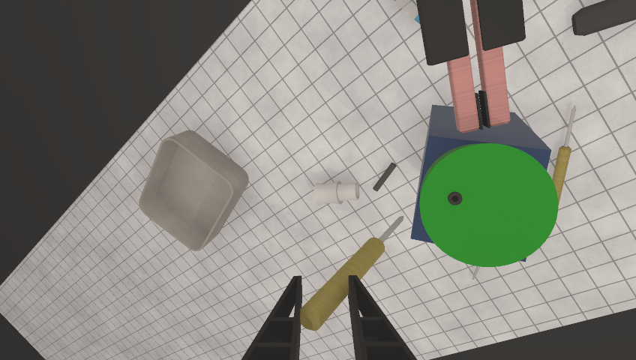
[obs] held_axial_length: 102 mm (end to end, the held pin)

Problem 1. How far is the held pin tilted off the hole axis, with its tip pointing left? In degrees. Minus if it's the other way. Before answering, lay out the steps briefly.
Tip at [403, 216]
50 mm back along its center line: [367, 255]
If it were straight, that would be at [397, 238]
The difference has a component of 30.4 px left
At about 2.18 px/mm, that's 30.4 / 2.18 = 13.9 mm
Its tail end leans asin(13.9 / 50) = 16° that way, so its tip points right
Final answer: -16
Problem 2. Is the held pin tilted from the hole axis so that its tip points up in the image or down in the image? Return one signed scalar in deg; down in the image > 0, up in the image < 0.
-12
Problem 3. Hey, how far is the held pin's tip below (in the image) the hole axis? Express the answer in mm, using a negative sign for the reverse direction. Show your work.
Tip at [403, 216], hole at [455, 198]
Gap along the axis ≈ 11.5 mm
Pushed straight in, it lands at [404, 212]
Its miss has a component of 16.1 px down in the image
Scale that way ≈ 1.61 px/mm
Offset = 16.1 / 1.61 = 10.0 mm
Final answer: 10.0
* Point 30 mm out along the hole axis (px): [460, 207]
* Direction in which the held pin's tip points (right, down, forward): [0.54, -0.30, 0.78]
